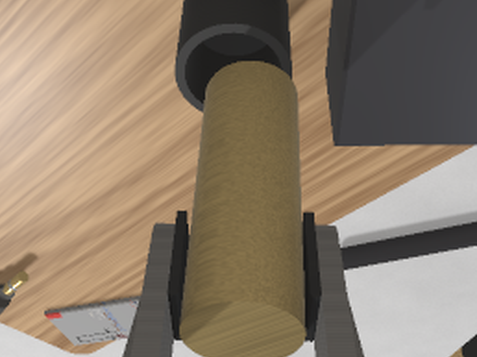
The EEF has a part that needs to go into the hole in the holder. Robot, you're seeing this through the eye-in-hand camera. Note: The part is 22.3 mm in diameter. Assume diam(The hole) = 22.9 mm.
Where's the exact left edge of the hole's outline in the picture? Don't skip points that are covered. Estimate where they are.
x=184, y=74
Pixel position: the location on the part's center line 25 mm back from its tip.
x=248, y=174
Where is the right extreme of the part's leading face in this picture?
x=297, y=100
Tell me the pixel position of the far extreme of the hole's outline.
x=233, y=113
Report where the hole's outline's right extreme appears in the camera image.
x=282, y=76
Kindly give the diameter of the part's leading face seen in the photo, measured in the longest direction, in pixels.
92 px
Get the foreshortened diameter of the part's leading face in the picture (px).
72 px
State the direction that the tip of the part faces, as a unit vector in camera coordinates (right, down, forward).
[0.04, -0.77, 0.64]
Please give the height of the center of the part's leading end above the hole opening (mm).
1 mm
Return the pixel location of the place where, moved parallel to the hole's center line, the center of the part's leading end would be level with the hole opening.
x=251, y=97
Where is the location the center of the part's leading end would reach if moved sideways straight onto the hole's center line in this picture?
x=233, y=77
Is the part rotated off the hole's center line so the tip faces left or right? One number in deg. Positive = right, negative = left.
1
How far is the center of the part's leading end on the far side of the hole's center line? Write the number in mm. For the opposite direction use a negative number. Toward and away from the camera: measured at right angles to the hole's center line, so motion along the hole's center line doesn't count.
6
